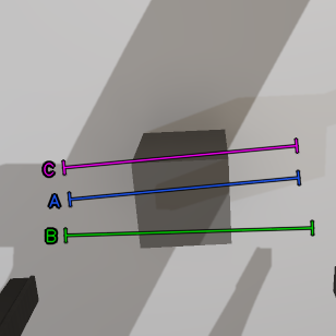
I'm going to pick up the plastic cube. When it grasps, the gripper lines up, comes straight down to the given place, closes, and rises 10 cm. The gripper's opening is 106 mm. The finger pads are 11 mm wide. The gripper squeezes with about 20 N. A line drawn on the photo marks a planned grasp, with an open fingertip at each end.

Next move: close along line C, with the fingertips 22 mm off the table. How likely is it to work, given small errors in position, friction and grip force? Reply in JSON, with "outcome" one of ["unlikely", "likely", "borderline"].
{"outcome": "likely"}
